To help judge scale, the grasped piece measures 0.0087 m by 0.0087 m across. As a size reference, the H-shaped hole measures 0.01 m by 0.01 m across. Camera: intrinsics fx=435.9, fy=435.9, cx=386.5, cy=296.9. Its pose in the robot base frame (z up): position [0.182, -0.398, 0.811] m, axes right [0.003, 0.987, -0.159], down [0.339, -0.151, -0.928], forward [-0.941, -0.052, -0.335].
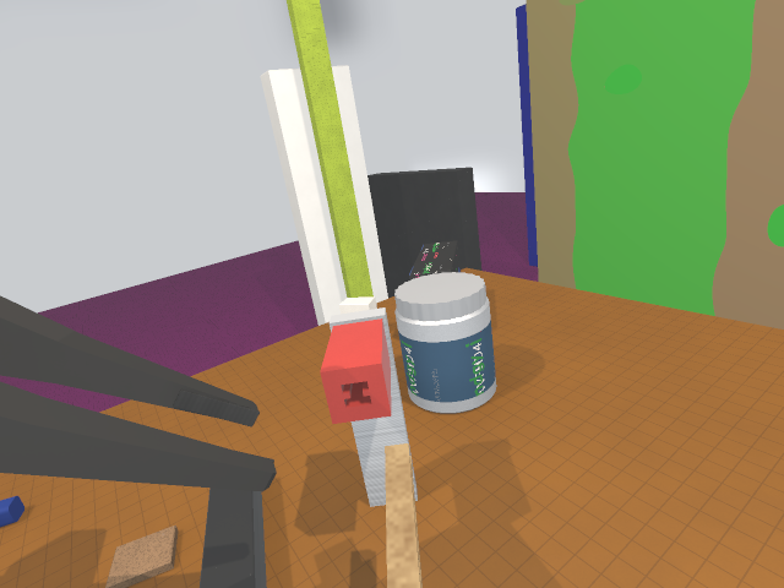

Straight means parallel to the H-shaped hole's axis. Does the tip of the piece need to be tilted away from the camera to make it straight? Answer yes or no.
yes
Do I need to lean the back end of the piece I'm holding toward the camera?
Yes.
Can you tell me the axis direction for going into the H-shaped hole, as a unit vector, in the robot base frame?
[-1.00, 0.00, 0.00]
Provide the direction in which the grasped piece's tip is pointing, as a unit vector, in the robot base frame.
[-0.99, 0.00, 0.11]
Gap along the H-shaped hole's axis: 0.0086 m
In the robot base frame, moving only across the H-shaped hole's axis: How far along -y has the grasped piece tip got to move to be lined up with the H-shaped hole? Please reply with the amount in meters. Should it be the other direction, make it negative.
+0.0123
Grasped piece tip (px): (398, 453)
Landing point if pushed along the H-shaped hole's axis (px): (397, 438)
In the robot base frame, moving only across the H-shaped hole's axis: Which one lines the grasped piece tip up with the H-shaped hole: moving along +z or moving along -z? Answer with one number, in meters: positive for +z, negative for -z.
+0.0219
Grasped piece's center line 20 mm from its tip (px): (400, 499)
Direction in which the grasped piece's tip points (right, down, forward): [-0.02, -0.44, 0.90]
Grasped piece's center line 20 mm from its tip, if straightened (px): (400, 494)
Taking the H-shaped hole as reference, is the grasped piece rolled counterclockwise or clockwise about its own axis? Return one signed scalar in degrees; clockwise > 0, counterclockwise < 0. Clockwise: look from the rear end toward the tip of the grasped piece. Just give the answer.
0
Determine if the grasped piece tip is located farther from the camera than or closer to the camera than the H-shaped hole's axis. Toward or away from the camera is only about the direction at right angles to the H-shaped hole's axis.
Farther
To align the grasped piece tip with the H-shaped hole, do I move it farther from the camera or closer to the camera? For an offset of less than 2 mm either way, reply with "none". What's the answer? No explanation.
Closer
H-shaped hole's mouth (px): (356, 394)
